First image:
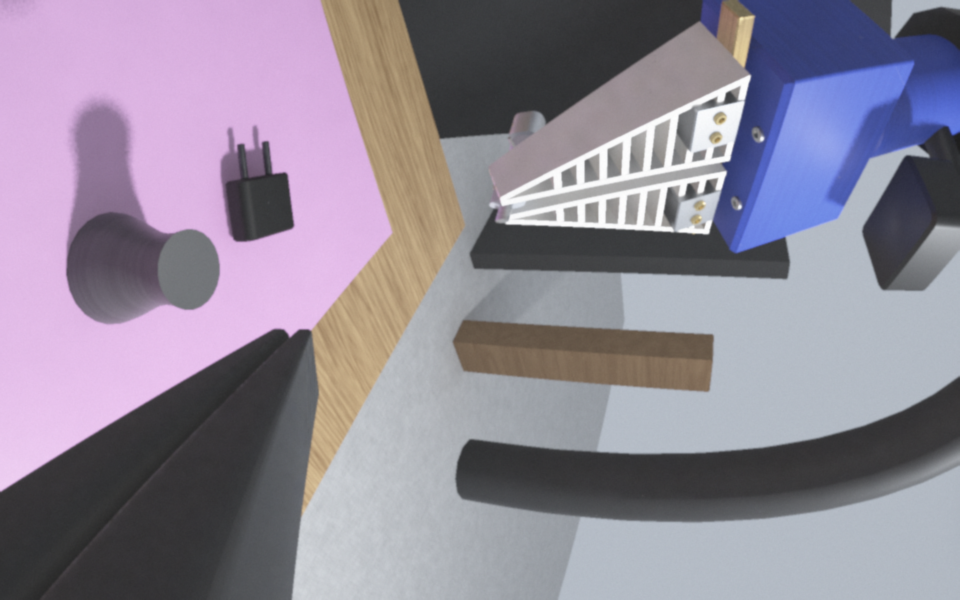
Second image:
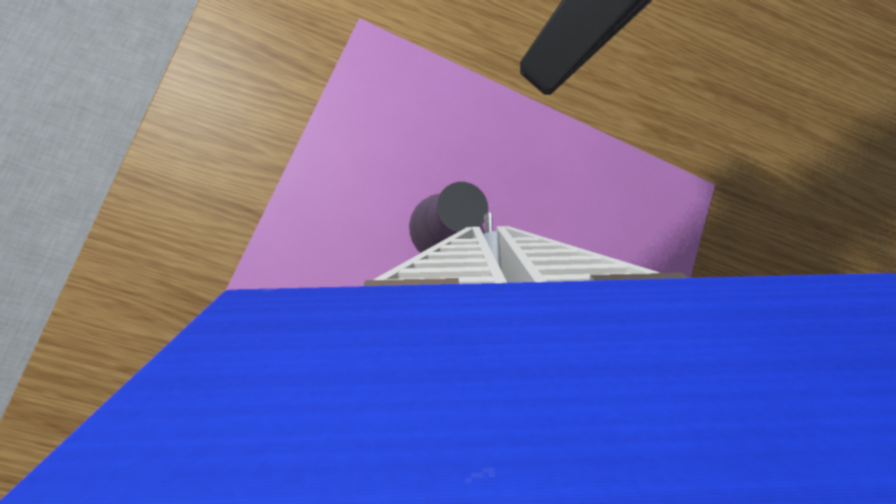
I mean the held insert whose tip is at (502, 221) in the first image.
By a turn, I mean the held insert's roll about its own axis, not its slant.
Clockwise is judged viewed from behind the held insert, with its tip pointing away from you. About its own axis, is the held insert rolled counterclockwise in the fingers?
No
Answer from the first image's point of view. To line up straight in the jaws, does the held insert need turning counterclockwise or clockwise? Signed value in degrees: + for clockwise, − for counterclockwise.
15
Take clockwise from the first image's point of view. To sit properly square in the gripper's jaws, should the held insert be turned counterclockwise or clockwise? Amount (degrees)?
15 degrees clockwise
